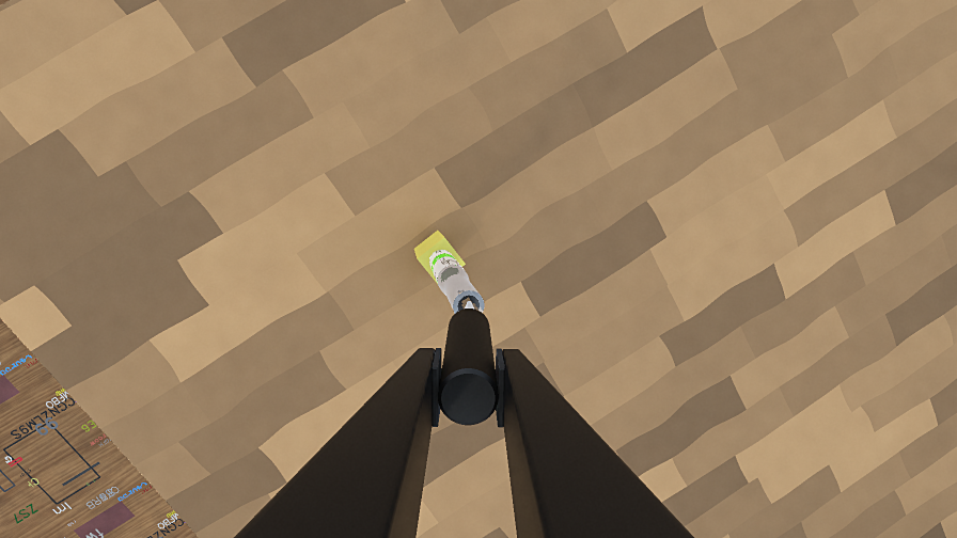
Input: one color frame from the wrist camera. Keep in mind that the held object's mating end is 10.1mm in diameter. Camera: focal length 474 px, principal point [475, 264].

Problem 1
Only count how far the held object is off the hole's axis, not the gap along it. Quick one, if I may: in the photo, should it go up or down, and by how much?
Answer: Down, 1.6 mm
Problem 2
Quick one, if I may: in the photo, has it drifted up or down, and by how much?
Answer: Up, 1.6 mm
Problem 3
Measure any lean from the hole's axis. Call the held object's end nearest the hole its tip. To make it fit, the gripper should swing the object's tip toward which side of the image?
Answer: Left
